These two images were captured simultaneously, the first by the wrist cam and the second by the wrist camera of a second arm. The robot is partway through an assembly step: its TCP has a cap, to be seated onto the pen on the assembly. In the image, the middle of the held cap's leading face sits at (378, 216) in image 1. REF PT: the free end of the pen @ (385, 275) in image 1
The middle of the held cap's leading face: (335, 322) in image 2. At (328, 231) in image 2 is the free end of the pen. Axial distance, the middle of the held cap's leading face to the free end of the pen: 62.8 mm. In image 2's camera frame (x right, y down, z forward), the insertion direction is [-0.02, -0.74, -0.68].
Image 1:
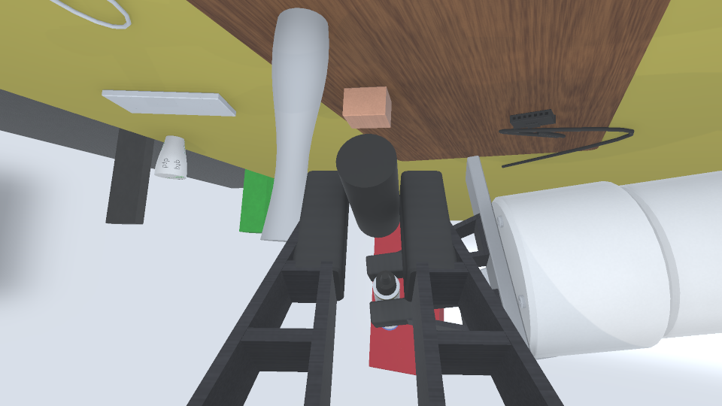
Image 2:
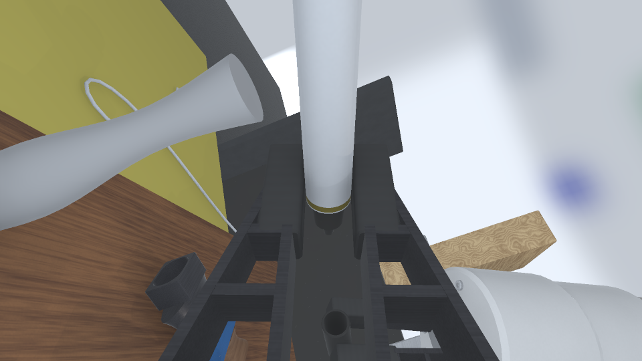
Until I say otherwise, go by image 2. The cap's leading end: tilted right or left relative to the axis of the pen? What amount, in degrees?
left, 5°
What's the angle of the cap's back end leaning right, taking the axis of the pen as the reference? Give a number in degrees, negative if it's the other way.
5
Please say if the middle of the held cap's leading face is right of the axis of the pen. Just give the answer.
yes
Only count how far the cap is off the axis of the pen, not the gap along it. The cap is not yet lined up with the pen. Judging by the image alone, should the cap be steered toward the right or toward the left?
Toward the left
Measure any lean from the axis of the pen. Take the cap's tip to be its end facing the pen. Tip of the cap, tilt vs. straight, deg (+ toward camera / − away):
2°
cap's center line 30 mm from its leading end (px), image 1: (367, 164)
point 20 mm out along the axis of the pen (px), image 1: (383, 259)
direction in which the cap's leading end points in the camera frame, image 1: [0.12, 0.40, 0.91]
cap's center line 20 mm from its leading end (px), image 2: (338, 340)
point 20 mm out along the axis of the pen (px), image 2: (328, 268)
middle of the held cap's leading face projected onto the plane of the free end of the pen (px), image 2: (337, 230)
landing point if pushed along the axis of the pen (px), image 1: (384, 282)
